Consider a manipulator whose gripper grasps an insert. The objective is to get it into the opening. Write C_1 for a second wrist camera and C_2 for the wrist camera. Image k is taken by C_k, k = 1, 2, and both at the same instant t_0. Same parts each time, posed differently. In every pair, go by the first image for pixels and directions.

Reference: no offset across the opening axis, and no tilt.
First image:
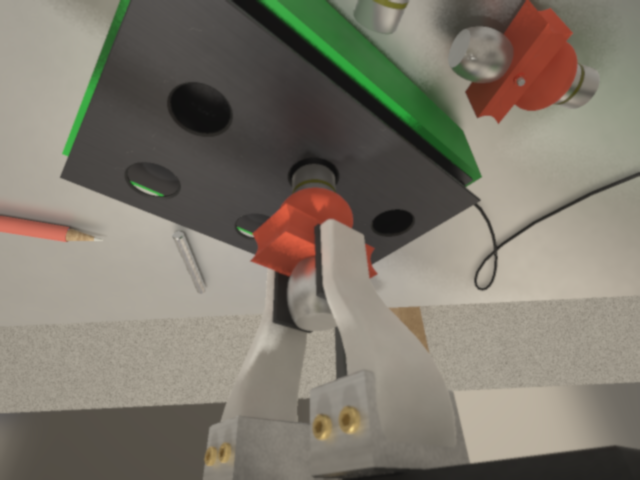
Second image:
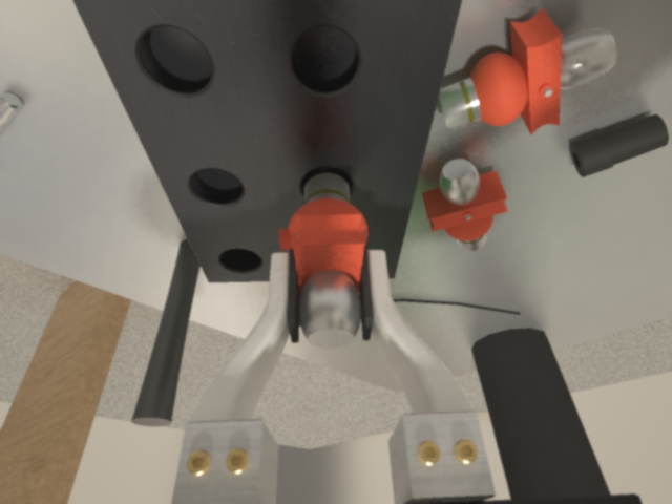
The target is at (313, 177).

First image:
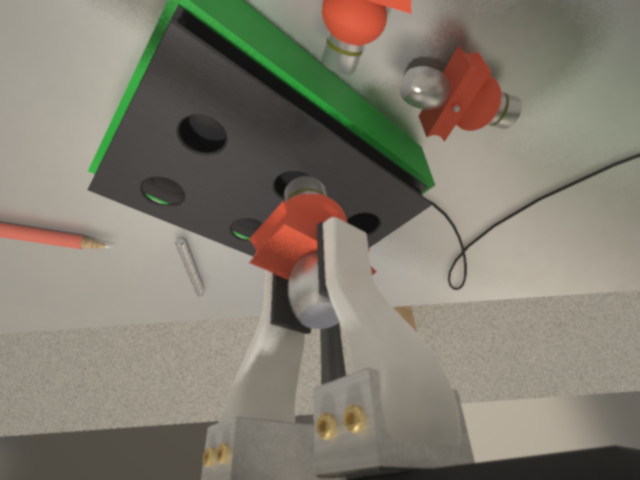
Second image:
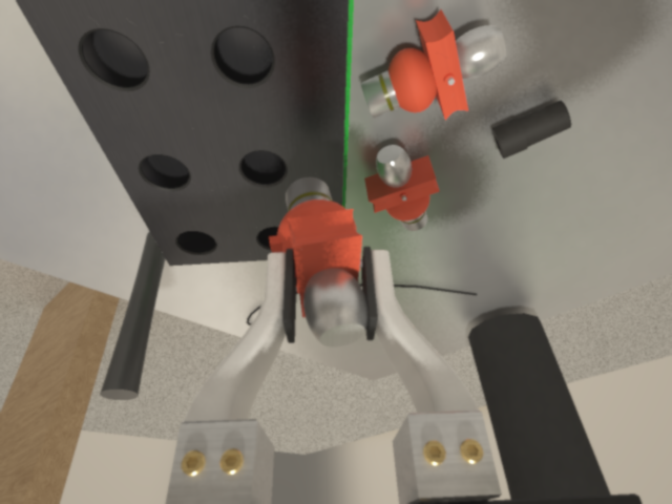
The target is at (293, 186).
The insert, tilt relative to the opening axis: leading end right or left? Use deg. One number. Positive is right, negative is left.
-3.3

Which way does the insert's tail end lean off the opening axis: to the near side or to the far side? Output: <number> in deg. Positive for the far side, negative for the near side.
-7.4

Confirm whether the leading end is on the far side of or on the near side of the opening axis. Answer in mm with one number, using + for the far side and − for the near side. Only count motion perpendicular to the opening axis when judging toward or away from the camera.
-20.3

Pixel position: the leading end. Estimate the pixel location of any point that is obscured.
(305, 192)

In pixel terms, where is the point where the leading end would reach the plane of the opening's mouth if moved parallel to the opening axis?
(303, 154)

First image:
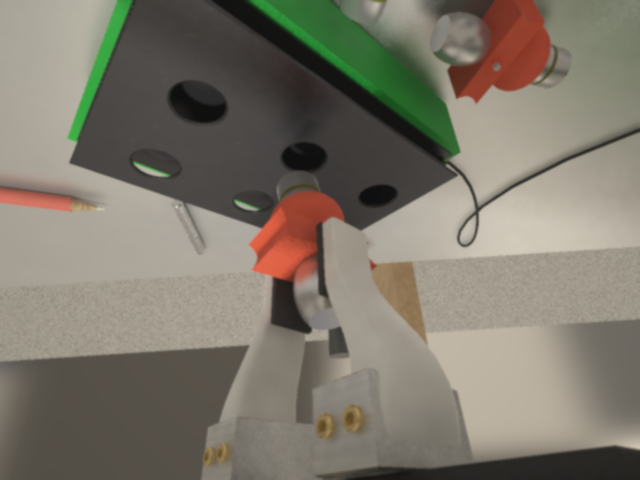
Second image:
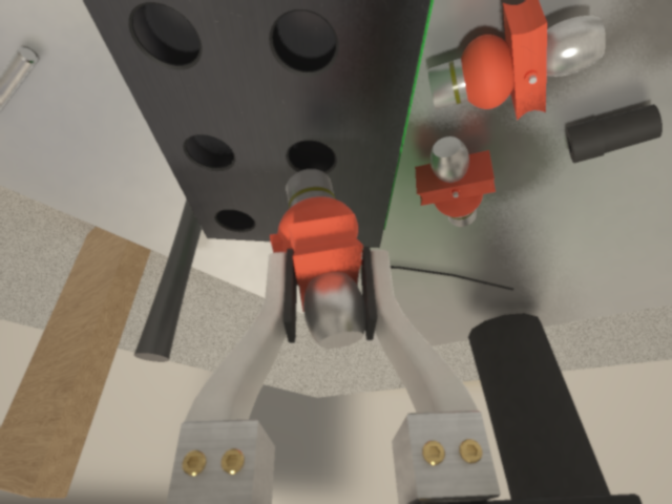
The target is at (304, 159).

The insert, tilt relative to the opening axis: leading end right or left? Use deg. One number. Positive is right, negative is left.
-8.4

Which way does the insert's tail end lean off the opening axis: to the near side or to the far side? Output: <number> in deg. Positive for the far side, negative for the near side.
-12.0

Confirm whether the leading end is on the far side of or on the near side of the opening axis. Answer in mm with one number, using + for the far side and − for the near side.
-3.6

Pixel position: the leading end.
(297, 186)

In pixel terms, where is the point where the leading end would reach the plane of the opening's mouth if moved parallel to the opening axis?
(296, 153)

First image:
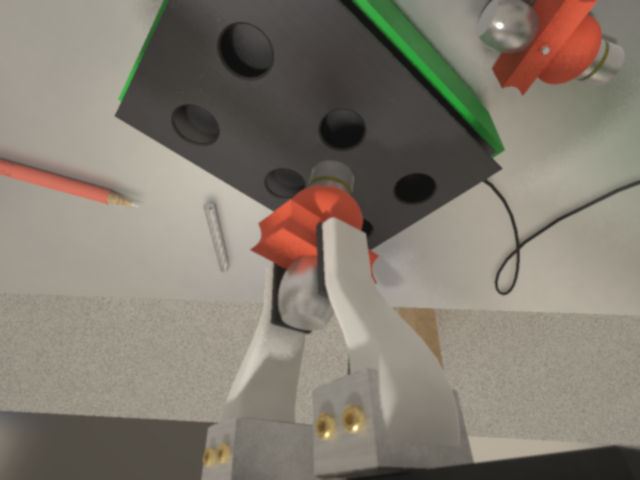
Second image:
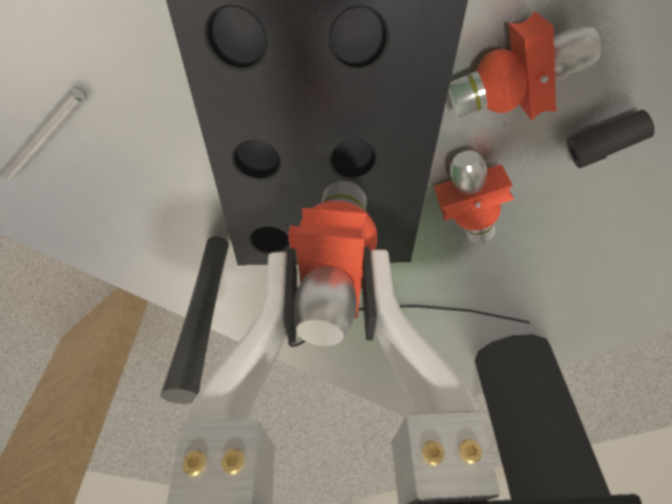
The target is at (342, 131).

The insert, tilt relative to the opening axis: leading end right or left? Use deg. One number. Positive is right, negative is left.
5.8

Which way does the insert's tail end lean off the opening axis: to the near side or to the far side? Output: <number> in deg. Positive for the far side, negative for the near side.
7.2

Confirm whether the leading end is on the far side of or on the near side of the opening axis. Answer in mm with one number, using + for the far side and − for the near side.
4.0

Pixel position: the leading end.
(332, 175)

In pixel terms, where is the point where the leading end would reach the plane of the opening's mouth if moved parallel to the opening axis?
(335, 138)

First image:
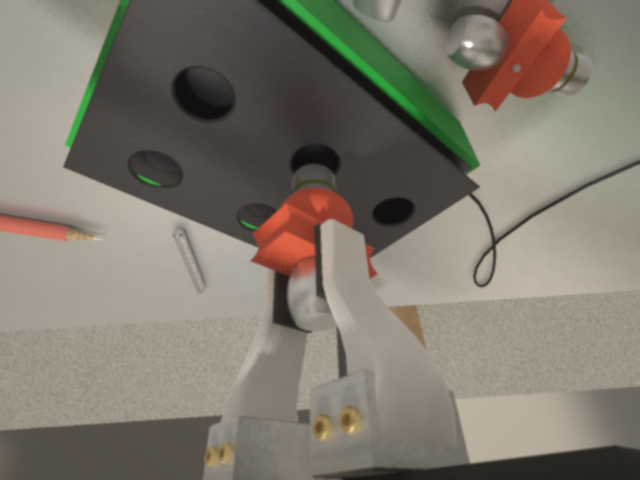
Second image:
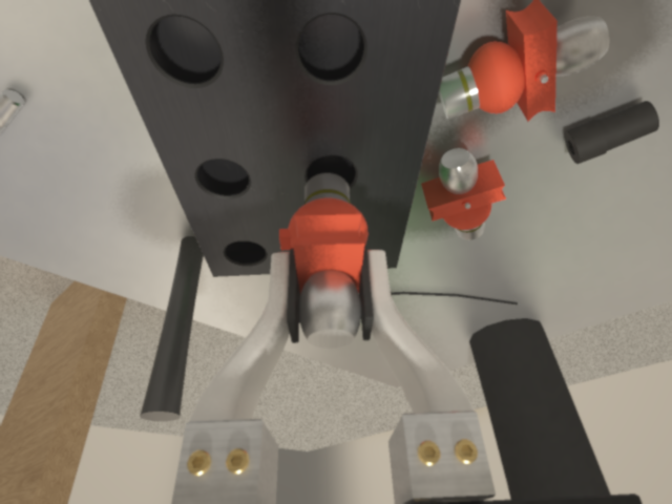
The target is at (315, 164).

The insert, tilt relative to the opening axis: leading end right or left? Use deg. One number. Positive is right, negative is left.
1.0

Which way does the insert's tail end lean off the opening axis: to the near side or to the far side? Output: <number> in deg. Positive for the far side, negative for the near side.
1.5

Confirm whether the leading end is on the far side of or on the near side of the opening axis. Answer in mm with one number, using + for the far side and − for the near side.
2.1

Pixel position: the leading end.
(313, 179)

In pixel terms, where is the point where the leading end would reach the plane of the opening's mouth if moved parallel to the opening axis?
(313, 168)
